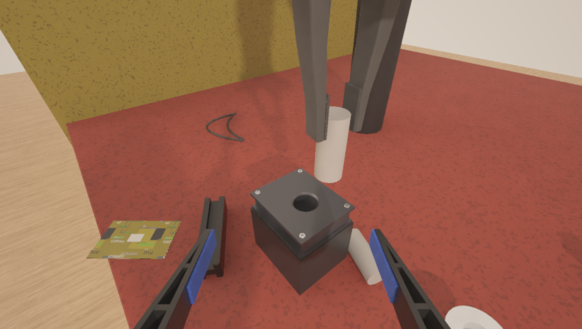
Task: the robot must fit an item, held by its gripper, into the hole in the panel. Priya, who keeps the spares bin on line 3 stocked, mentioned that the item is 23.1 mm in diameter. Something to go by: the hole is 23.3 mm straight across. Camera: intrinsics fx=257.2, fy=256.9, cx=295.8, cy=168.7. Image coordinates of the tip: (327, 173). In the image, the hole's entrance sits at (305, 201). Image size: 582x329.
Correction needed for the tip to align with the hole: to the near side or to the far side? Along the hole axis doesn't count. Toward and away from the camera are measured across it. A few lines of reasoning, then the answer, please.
Tip at (327, 173), hole at (305, 201)
Gap along the axis ≈ 39.2 mm
Pushed straight in, it lands at (324, 206)
Its miss has a component of 3.9 px to the near side
Scale that way ≈ 0.76 px/mm
Offset = 3.9 / 0.76 = 5.1 mm
Answer: far side
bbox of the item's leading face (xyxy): [314, 165, 341, 182]
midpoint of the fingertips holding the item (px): (333, 131)
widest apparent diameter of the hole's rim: 24 px
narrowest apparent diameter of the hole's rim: 17 px
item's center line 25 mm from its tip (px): (330, 148)
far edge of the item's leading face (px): (328, 165)
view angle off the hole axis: 45 deg
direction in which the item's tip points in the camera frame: [-0.01, 0.79, 0.61]
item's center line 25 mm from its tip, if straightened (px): (330, 148)
